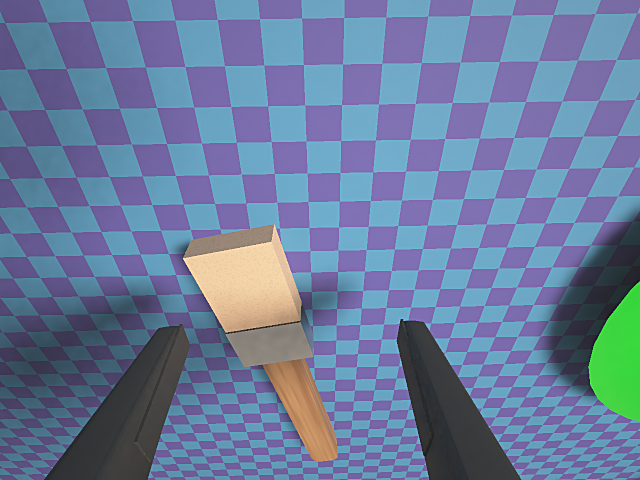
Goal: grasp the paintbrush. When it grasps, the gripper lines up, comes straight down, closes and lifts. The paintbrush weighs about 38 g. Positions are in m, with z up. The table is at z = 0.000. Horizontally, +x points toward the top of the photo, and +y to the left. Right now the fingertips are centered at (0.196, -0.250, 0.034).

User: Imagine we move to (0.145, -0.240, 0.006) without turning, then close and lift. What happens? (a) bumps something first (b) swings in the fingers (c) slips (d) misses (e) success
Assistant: e

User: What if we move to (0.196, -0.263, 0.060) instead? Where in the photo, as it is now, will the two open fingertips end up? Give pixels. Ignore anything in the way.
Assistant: (207, 400) and (458, 394)

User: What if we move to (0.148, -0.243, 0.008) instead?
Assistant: (210, 354) and (363, 350)

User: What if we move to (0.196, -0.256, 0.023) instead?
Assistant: (212, 310) and (409, 306)

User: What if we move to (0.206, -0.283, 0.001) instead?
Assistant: (283, 254) and (464, 250)

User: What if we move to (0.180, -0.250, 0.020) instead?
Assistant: (204, 331) and (386, 327)

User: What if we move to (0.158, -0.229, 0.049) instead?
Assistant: (143, 429) and (339, 424)

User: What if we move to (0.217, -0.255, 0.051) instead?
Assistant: (173, 333) and (437, 327)
